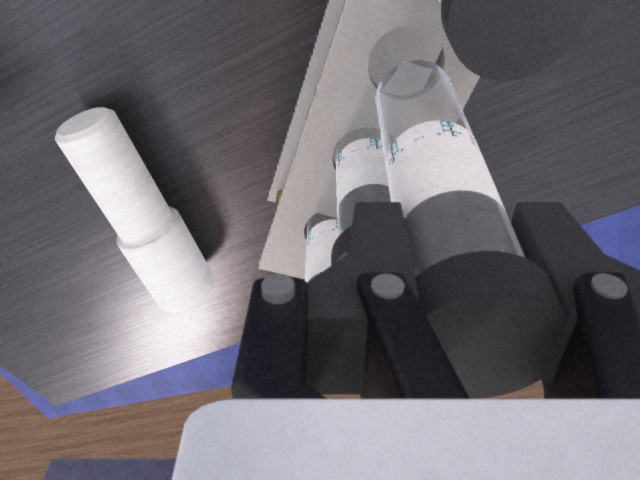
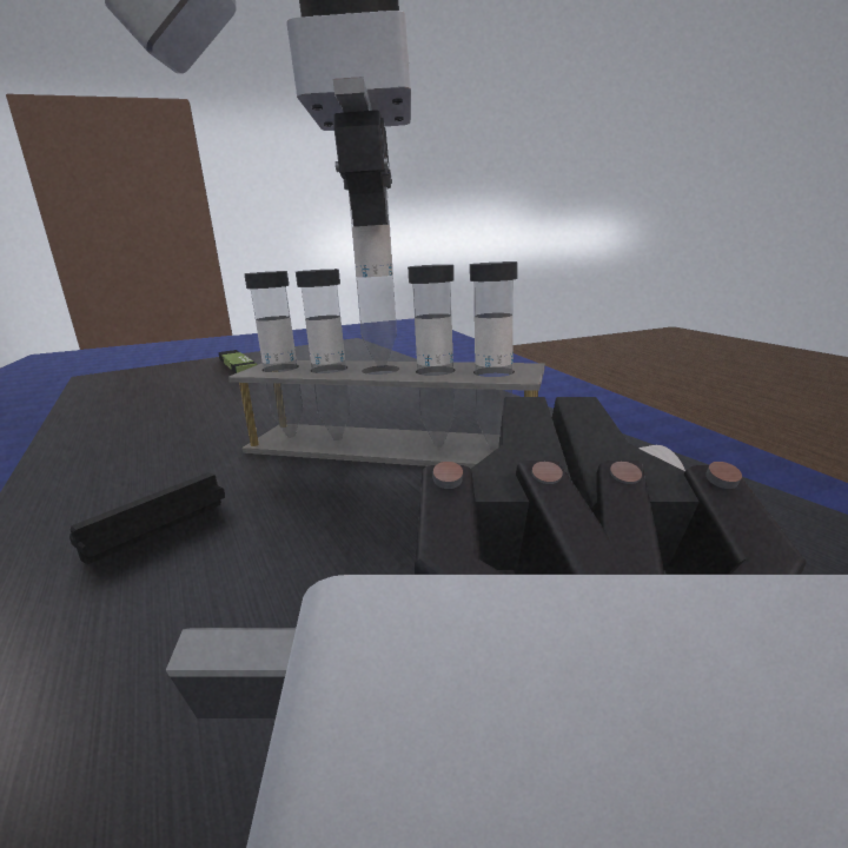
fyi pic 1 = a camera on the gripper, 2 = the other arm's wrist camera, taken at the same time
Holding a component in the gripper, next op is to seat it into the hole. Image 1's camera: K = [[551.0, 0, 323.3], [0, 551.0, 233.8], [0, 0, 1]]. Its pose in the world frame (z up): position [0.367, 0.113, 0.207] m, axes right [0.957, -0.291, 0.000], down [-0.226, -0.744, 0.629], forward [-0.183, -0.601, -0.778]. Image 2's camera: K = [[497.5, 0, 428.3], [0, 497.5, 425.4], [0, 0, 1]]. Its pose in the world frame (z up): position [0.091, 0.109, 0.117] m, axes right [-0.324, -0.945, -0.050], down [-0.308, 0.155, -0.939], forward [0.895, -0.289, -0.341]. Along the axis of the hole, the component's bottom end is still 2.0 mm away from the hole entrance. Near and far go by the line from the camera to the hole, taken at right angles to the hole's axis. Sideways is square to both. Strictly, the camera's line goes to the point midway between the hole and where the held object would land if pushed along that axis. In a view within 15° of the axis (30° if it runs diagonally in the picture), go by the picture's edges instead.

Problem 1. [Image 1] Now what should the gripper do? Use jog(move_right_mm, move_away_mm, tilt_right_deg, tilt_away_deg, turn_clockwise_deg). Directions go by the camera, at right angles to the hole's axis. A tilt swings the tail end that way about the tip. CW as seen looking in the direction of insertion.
jog(0.5, -0.6, 0, 0, 0)
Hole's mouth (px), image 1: (406, 64)
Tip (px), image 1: (405, 69)
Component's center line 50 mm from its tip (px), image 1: (431, 160)
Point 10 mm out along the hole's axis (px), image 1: (410, 78)
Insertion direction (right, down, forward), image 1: [0.00, -0.63, 0.78]
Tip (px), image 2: (381, 366)
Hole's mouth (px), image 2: (380, 369)
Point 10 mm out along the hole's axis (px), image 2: (379, 352)
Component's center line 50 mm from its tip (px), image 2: (374, 277)
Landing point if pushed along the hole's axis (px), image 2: (381, 369)
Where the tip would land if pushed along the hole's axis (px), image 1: (405, 66)
